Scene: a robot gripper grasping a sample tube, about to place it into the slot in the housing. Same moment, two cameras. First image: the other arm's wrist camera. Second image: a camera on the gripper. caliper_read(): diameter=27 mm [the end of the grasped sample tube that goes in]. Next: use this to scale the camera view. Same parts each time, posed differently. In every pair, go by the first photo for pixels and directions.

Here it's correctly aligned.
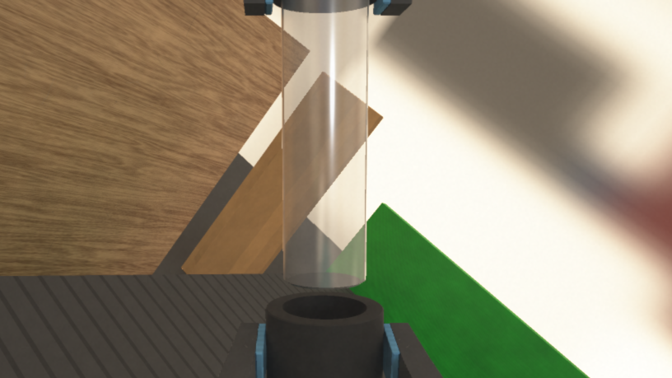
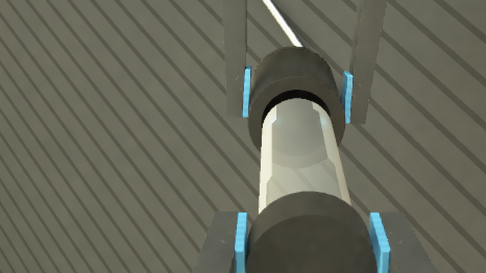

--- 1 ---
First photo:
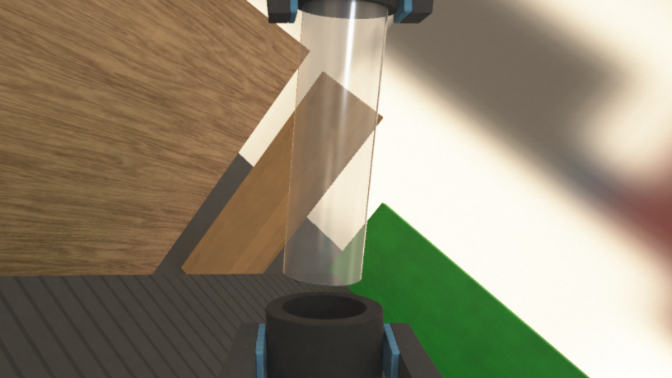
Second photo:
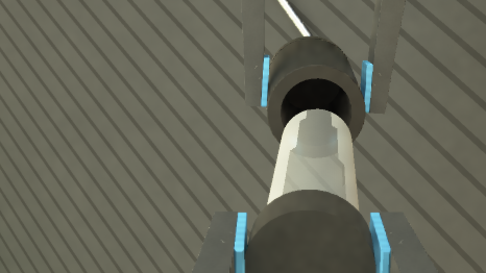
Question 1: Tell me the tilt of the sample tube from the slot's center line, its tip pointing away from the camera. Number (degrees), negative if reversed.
2
